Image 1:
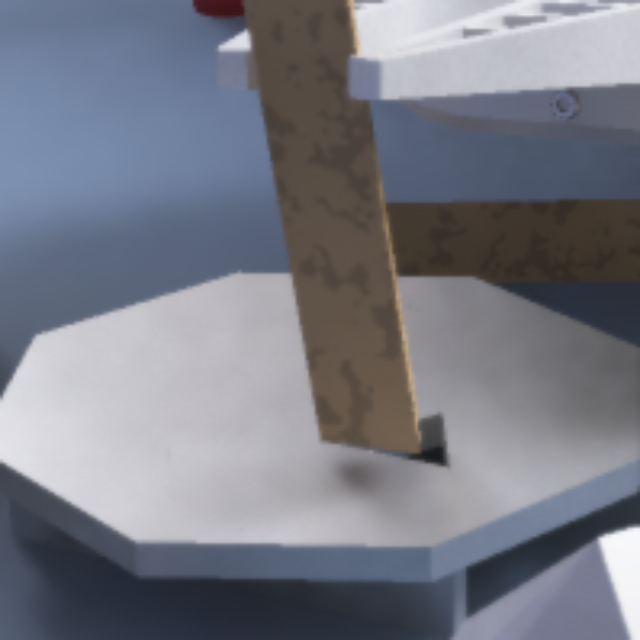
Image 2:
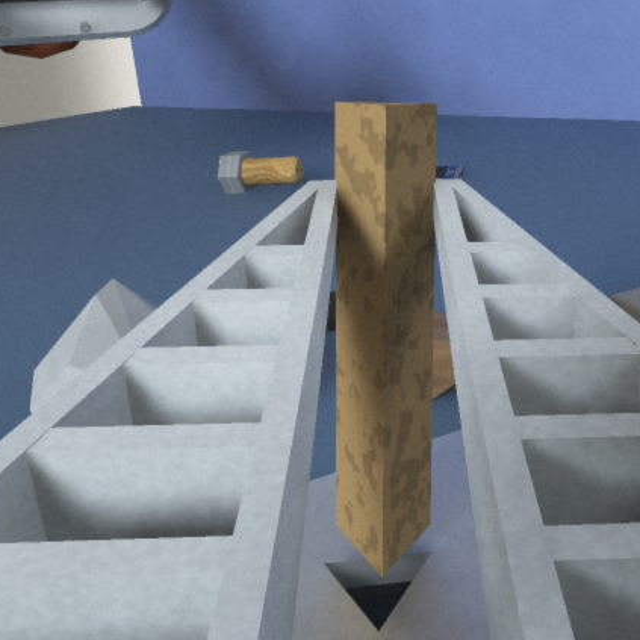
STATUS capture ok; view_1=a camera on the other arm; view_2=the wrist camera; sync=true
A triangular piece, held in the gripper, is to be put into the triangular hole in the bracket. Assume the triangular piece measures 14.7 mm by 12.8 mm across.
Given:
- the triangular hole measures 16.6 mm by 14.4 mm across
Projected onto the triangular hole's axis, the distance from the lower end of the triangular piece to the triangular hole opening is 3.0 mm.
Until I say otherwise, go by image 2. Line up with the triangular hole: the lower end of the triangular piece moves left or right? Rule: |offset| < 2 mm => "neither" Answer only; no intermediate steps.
neither

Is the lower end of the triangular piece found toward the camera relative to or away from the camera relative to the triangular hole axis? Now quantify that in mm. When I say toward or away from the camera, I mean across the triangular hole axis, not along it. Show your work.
Image 2: tip at [383, 541], triangular hole at [378, 580]
Image 1: tip at [386, 432], triangular hole at [409, 441]
Let g be the gap along the axis, d the offset away from image 2's camera, and s the offset to the right in image 2
s ≈ 1.3 mm
In image 2 it looks 5.1 mm out along the axis: 0.77 g + 0.64 d = 5.1
In image 1 it looks 1.2 mm out along the axis: 0.9 g - 0.4 d + 0.18 s = 1.2
Solving: g = 3.0 mm, d = 4.4 mm
Answer: Away, 4.4 mm

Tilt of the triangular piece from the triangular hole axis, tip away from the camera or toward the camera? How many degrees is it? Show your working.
If it were straight, the triangular piece would be seen about 53° from end-on
It's seen about 57° from end-on
Its top leans 57 - 53 = 4° away from the camera, so its tip points toward the camera
Answer: Toward, 4°

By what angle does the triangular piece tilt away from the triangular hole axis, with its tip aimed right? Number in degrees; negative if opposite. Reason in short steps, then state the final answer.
Tip at [383, 541]
50 mm back along its center line: [385, 215]
If it were straight, that would be at [349, 223]
The difference has a component of 37.6 px right
At about 7.19 px/mm, that's 37.6 / 7.19 = 5.2 mm
Its top leans asin(5.2 / 50) = 6° that way, so its tip points left
Answer: -6
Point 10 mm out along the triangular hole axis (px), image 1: [408, 371]
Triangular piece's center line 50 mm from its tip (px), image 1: [326, 70]
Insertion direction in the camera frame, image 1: [-0.02, 0.92, 0.39]
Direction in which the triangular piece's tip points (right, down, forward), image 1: [0.10, 0.90, 0.43]
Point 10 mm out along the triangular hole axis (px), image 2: [371, 520]
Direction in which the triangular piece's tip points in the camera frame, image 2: [-0.01, 0.99, 0.14]
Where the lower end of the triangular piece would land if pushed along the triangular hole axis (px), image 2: [384, 558]
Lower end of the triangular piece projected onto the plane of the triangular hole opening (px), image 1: [386, 453]

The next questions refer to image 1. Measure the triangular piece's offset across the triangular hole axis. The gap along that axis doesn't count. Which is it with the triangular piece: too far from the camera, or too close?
Too close to the camera, 3.5 mm.

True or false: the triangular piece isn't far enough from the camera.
True

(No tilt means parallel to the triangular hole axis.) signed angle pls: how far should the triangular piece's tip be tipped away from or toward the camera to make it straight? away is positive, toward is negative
-2°

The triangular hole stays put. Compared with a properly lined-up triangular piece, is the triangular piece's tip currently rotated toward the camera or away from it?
The tip is rotated 2° away from the camera.

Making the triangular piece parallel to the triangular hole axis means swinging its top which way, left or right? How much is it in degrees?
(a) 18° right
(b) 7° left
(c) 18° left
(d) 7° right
d

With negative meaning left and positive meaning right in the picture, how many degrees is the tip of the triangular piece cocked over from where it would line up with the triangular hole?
7°
